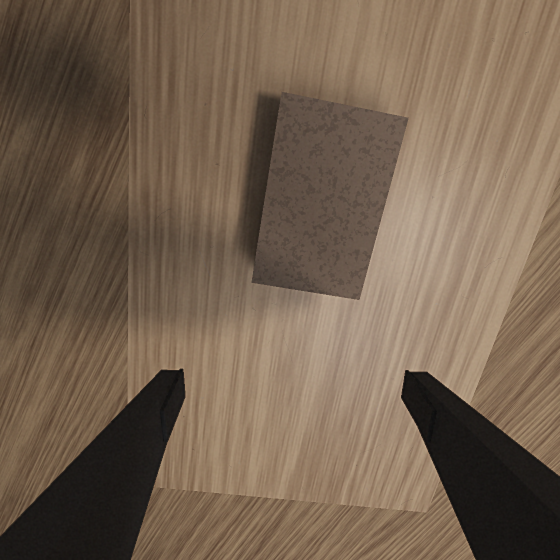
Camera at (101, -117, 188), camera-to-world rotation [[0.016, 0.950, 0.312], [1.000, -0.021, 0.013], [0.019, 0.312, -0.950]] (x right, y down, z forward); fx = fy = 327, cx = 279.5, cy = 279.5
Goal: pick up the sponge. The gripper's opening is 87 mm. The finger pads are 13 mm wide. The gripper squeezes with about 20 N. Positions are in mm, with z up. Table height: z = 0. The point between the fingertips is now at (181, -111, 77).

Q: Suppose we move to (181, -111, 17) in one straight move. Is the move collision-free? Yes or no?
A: Yes

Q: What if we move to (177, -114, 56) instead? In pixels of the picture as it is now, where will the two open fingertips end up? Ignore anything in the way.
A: (189, 345) and (379, 346)

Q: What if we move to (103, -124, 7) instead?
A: (178, 175) and (343, 178)

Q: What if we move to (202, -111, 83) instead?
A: (186, 435) and (402, 435)

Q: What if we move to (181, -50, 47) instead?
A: (326, 341) and (502, 342)

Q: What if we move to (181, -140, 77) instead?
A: (110, 384) and (329, 385)

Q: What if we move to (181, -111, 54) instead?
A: (197, 352) and (384, 353)
